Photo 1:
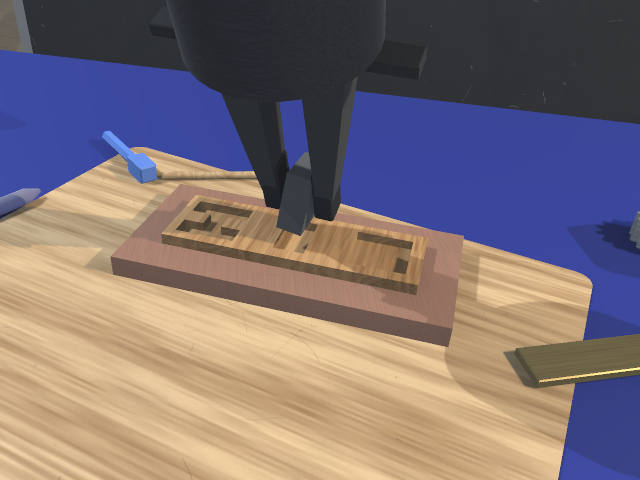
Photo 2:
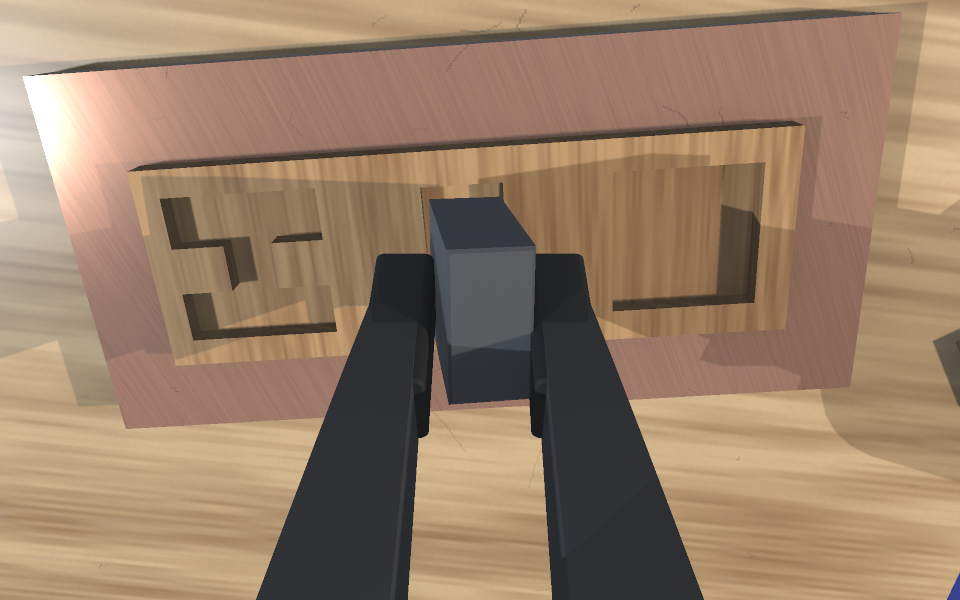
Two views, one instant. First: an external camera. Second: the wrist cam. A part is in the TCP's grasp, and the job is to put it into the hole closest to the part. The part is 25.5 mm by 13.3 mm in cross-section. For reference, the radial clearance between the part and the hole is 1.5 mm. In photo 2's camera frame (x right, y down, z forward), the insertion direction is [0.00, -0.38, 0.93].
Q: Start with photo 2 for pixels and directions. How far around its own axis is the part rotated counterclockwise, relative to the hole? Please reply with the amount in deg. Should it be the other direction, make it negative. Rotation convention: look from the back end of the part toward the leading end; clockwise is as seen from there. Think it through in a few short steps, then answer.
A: Across its leading end, its midline runs from [433, 264] to [496, 261]
Matched to the hole, that would run from [433, 266] to [496, 258]
So it's rolled about 4° clockwise
Answer: -4
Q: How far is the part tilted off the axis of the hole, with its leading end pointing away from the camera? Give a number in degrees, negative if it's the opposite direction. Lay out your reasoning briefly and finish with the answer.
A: Leading end at [464, 262]
30 mm back along its center line: [489, 324]
If it were straight, that would be at [460, 326]
The difference has a component of 3.5 px closer to the camera
At about 5.96 px/mm, that's 3.5 / 5.96 = 0.6 mm
Its back end leans asin(0.6 / 30) = 1° that way, so its leading end points farther from the camera
Answer: 1
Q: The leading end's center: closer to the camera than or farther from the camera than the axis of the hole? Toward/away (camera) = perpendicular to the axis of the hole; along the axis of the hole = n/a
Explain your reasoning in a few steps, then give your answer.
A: Photo 2: leading end at [464, 262], hole at [466, 253]
Photo 1: leading end at [297, 220], hole at [296, 235]
Let g be the gap along the axis, d the offset away from photo 2's camera, and s the offset to the right in photo 2
s ≈ -0.3 mm
In photo 2 it looks 1.7 mm out along the axis: 0.32 g + 0.95 d = 1.7
In photo 1 it looks 8.0 mm out along the axis: 0.84 g - 0.5 d - 0.22 s = 8.0
Solving: g = 8.8 mm, d = -1.2 mm
Answer: closer
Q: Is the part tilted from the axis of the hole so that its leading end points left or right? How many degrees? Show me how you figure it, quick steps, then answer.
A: Leading end at [464, 262]
30 mm back along its center line: [489, 324]
If it were straight, that would be at [460, 326]
The difference has a component of 28.7 px right
At about 6.52 px/mm, that's 28.7 / 6.52 = 4.4 mm
Its back end leans asin(4.4 / 30) = 8° that way, so its leading end points left
Answer: 8 degrees left
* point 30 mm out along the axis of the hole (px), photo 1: [298, 184]
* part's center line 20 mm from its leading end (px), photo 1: [304, 186]
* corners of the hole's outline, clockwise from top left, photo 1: [289, 219], [318, 224], [303, 253], [272, 247]
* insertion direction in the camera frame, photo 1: [-0.06, 0.83, 0.55]
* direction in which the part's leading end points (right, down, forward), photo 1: [-0.20, 0.79, 0.57]
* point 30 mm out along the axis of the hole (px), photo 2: [463, 311]
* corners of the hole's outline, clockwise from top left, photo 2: [420, 187], [502, 182], [510, 315], [433, 320]
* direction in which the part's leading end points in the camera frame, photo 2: [-0.14, -0.36, 0.92]
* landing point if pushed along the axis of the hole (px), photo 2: [465, 248]
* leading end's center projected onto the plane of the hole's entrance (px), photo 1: [296, 234]
